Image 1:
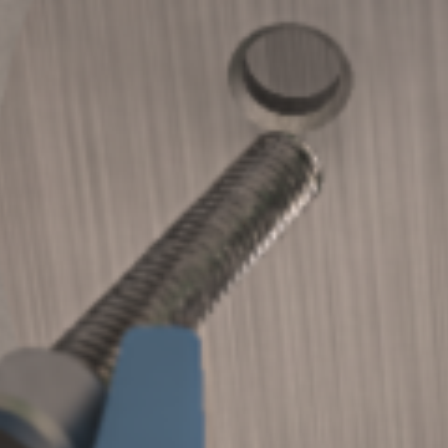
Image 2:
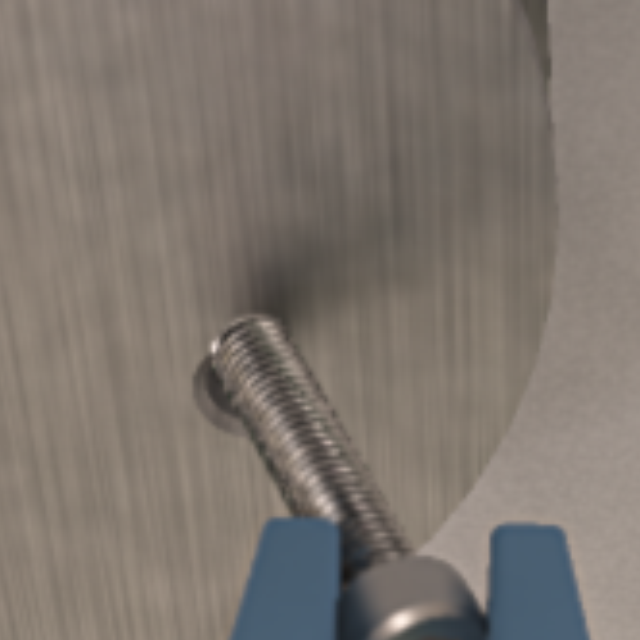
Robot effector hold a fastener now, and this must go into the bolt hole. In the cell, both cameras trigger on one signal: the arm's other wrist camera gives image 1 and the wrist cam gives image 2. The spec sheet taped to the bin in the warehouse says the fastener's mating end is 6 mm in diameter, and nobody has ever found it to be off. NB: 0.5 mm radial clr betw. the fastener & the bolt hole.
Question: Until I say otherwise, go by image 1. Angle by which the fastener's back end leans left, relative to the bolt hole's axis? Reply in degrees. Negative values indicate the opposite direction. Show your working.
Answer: Tip at (287, 166)
30 mm back along its center line: (60, 409)
If it were straight, that would be at (242, 427)
The difference has a component of 184.3 px left
At about 17.27 px/mm, that's 184.3 / 17.27 = 10.7 mm
Its back end leans asin(10.7 / 30) = 21° that way, so its tip points right
So: 21

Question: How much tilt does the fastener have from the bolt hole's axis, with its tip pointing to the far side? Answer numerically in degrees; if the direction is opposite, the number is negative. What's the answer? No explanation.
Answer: -5

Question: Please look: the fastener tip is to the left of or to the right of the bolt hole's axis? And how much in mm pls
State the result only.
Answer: Right, 0.9 mm

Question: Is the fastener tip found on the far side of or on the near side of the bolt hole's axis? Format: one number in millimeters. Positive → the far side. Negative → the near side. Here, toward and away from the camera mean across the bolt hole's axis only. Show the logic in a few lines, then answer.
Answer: Image 1: tip at (287, 166), bolt hole at (290, 78)
Image 2: tip at (249, 347), bolt hole at (252, 391)
Let g be the gap along the axis, d the offset away from image 1's camera, and s the offset to the right in image 1
s ≈ 0.9 mm
In image 1 it looks 6.0 mm out along the axis: 0.47 g + 0.88 d = 6.0
In image 2 it looks -3.1 mm out along the axis: 0.6 g - 0.8 d - 0.04 s = -3.1
Solving: g = 2.3 mm, d = 5.6 mm
So: 5.6
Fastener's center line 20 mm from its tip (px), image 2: (341, 513)
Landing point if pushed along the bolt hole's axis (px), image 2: (252, 327)
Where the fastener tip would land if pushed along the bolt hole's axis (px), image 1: (290, 149)

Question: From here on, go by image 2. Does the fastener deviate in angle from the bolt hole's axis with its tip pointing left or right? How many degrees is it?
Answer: Left, 21 deg
